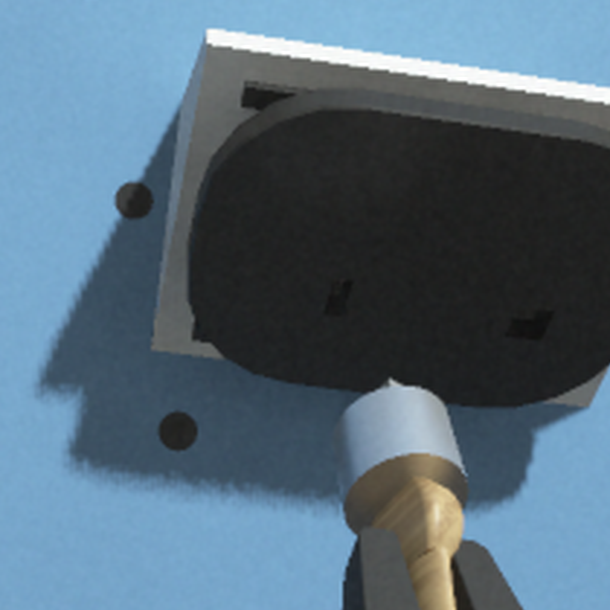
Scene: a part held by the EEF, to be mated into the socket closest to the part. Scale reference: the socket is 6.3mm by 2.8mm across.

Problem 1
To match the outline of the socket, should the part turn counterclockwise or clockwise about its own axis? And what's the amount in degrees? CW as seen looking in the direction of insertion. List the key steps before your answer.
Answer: Across its leading end, its midline runs from (368,410) to (395,380)
Matched to the socket, that would run from (376,412) to (387,378)
So it's rolled about 22° clockwise
Final answer: counterclockwise, 22°
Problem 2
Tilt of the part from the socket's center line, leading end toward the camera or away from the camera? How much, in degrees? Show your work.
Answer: If it were straight, the part would be seen about 40° from end-on
It's seen about 39° from end-on
Its back end leans 40 - 39 = 1° toward the camera, so its leading end points away from the camera
Final answer: away, 1°
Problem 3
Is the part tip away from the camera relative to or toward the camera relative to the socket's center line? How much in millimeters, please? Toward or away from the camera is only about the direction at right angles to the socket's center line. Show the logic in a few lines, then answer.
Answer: Leading end at (381,395), socket at (338,297)
Gap along the axis ≈ 23.2 mm
Pushed straight in, it lands at (358,290)
Its miss has a component of 2.8 px toward the camera
Scale that way ≈ 5.82 px/mm
Offset = 2.8 / 5.82 = 0.5 mm
Final answer: toward, 0.5 mm
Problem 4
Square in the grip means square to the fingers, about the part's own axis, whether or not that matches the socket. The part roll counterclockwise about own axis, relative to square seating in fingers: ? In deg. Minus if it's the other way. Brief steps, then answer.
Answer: Across its leading end, its midline runs from (368,410) to (395,380)
Square in the fingers, that would run from (376,412) to (387,378)
So it's rolled about 22° clockwise
Final answer: -22
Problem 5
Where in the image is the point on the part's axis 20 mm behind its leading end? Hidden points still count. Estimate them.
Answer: (407,508)
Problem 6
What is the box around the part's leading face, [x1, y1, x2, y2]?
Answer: [361, 377, 402, 413]
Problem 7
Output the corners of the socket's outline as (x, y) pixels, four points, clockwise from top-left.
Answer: (333,278), (353,280), (342,317), (323,314)
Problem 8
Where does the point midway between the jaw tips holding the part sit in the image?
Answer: (412,551)
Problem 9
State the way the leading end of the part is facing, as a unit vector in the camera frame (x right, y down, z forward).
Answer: [0.03, -0.59, 0.81]
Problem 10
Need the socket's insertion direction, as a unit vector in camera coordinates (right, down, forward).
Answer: [0.03, -0.60, 0.80]
